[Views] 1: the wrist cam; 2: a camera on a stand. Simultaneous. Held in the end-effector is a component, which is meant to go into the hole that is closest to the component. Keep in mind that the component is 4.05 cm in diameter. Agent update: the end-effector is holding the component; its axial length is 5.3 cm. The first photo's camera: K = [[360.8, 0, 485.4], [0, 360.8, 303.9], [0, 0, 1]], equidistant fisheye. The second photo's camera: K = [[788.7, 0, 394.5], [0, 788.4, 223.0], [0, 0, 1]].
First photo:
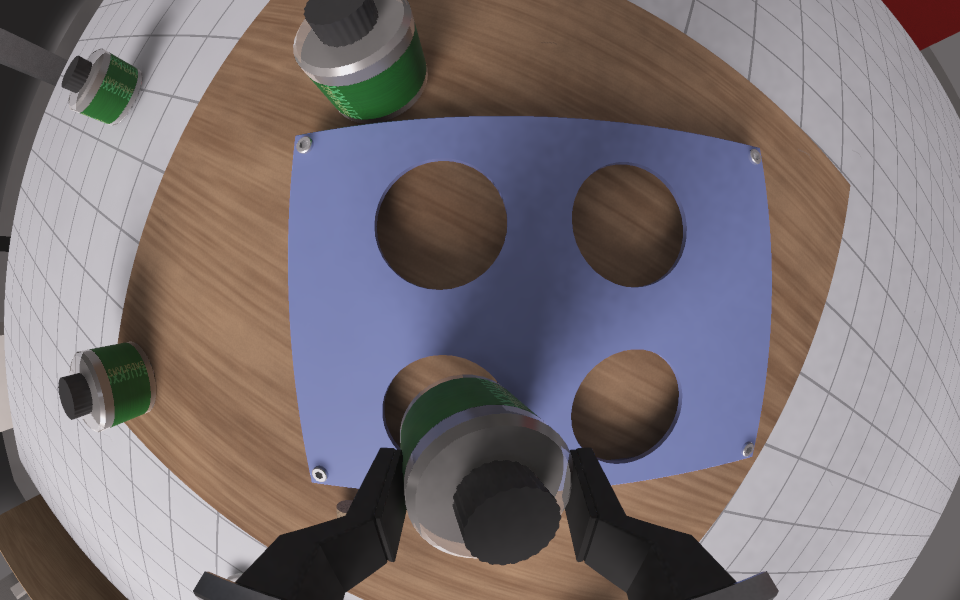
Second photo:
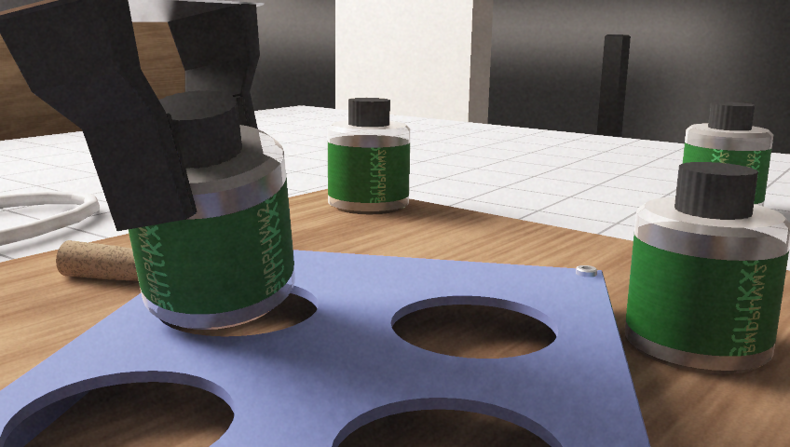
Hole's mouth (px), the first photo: (444, 417)
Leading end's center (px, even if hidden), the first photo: (462, 432)
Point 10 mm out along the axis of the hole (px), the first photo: (441, 429)
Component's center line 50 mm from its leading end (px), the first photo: (509, 521)
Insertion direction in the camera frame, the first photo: [0.00, -0.06, 1.00]
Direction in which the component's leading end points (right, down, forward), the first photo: [-0.25, -0.04, 0.97]
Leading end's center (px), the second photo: (220, 289)
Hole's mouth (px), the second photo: (239, 305)
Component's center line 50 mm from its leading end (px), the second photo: (195, 115)
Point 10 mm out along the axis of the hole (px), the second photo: (237, 271)
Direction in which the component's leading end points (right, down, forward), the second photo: [0.01, 0.87, 0.48]
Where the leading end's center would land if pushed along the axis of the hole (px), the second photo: (221, 312)
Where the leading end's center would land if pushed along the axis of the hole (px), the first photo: (463, 424)
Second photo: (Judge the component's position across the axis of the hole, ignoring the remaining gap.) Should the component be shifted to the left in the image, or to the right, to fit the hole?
It should be shifted to the right.
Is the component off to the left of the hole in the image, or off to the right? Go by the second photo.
It's off to the left.
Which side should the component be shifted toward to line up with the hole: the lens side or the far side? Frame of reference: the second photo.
the far side
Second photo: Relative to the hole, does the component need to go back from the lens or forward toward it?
Back from the lens, 4.9 mm.
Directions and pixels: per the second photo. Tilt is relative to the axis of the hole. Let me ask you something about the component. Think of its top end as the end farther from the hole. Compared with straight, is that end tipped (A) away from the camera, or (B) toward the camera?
B
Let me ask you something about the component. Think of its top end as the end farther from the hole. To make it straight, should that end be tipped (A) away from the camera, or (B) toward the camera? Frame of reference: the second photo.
A
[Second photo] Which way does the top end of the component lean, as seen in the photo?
Left
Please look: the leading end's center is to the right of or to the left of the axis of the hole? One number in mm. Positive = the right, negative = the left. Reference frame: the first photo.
6.8
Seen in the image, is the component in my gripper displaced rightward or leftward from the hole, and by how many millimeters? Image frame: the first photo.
Rightward, 6.8 mm
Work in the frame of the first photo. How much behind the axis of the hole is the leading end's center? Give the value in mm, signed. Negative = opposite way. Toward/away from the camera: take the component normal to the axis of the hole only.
1.0
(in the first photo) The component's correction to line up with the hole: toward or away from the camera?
Toward
